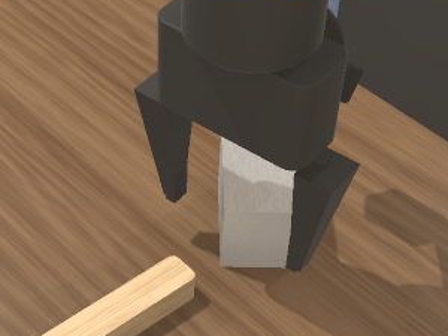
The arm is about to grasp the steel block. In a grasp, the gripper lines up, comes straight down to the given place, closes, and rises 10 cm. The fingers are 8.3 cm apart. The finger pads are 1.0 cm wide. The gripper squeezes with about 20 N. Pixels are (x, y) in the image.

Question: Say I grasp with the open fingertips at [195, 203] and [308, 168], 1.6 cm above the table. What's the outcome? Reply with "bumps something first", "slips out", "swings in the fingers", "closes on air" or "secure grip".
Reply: swings in the fingers
